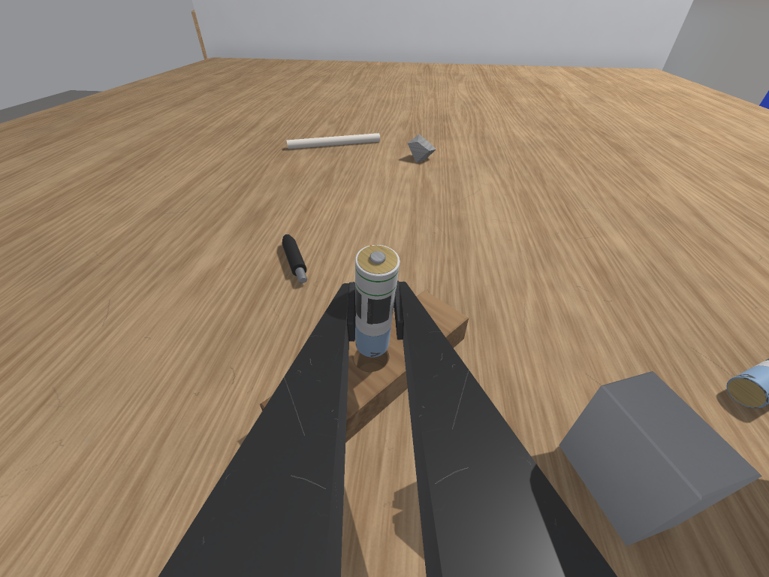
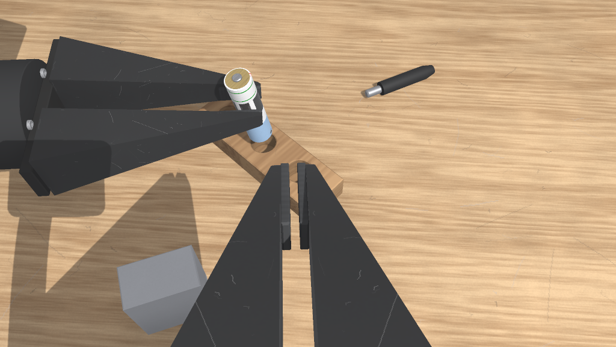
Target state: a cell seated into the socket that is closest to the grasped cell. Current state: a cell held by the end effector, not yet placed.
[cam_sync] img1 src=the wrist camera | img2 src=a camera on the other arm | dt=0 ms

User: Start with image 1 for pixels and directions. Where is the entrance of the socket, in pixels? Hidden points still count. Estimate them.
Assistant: [370, 356]
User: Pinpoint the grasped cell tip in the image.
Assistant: [372, 342]
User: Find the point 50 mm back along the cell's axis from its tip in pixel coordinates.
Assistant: [377, 258]
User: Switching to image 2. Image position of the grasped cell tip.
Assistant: [260, 132]
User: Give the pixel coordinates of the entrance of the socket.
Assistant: [263, 141]
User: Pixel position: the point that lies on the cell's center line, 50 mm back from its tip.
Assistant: [237, 78]
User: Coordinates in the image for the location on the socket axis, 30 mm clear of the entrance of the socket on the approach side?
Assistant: [258, 110]
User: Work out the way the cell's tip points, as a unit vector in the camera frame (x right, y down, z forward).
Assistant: [0.15, 0.47, 0.87]
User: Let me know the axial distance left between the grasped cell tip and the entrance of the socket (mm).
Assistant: 10.4 mm
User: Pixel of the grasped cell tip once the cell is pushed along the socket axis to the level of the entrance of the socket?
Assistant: [261, 142]
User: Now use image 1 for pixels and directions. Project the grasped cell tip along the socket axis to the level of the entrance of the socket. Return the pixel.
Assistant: [372, 358]
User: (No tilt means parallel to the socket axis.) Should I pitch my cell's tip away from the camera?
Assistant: No.
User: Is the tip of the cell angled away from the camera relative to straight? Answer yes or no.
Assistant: yes
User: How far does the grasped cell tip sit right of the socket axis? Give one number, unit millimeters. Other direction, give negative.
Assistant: 0.7
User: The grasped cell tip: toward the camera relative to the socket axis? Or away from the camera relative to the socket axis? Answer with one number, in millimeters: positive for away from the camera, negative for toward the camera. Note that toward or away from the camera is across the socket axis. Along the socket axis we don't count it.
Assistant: -0.8
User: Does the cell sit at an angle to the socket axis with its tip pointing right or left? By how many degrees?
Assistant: Left, 3°
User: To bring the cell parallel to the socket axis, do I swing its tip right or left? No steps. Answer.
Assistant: Right
